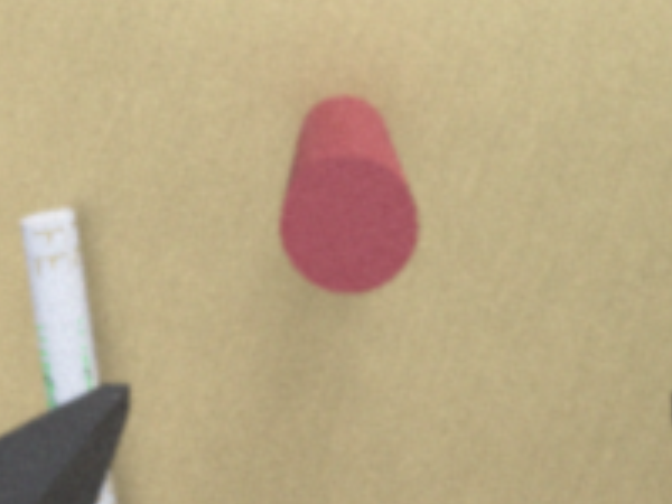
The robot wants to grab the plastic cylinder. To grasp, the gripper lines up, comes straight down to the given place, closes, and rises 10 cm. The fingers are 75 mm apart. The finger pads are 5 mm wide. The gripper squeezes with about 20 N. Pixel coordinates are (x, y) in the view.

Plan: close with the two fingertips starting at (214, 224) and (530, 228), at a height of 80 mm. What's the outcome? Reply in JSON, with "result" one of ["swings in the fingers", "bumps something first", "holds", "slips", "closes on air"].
{"result": "holds"}
